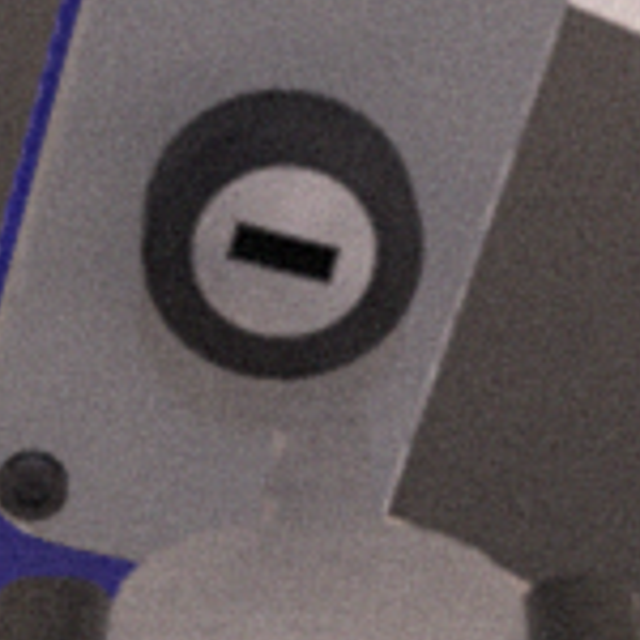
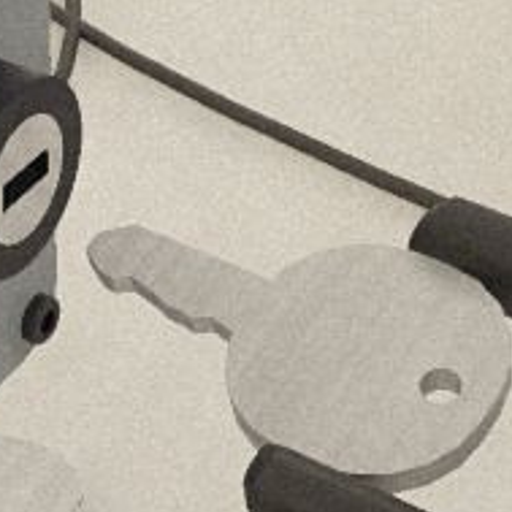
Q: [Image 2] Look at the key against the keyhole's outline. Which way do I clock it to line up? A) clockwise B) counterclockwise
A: A
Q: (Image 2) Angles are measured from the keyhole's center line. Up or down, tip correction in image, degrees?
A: Down 3°
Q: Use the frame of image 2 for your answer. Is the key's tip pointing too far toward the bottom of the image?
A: No
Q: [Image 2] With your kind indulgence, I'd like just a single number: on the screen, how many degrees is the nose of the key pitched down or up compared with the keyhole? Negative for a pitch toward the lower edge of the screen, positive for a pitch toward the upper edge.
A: +3°
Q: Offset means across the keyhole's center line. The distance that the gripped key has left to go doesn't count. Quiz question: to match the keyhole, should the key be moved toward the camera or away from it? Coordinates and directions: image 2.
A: Toward it
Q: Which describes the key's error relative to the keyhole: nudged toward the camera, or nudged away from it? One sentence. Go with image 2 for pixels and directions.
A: It's nudged away from the camera.
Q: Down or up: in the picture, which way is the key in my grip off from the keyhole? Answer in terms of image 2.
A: down
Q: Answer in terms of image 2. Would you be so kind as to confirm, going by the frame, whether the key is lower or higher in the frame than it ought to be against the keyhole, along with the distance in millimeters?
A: Lower, 4.3 mm
